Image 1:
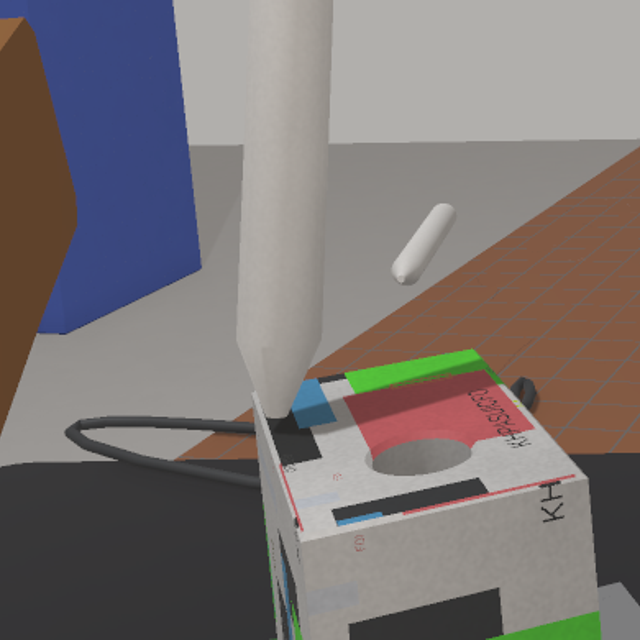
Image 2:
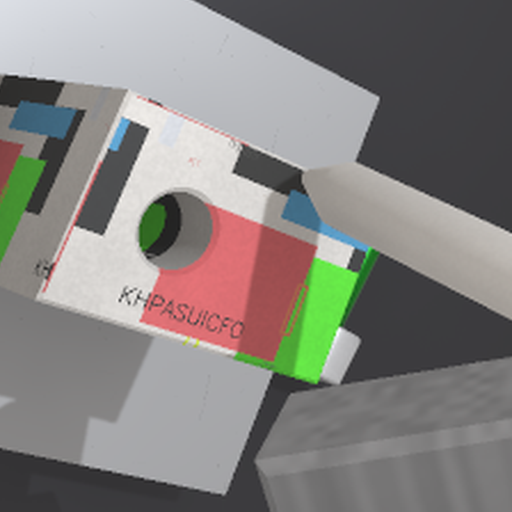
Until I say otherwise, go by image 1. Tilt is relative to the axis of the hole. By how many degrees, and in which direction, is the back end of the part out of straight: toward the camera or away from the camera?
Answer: 9°, away from the camera
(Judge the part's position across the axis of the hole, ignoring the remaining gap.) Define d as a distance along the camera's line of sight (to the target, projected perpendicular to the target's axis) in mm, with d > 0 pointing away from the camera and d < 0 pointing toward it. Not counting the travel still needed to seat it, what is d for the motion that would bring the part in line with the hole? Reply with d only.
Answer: -15
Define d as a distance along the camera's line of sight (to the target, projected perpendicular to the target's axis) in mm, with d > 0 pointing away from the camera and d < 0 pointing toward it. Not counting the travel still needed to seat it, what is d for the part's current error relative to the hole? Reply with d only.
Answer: 15
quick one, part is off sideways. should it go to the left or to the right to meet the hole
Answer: to the right
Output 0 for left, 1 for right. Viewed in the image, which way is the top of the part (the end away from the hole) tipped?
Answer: 1
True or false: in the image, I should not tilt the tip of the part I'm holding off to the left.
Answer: True
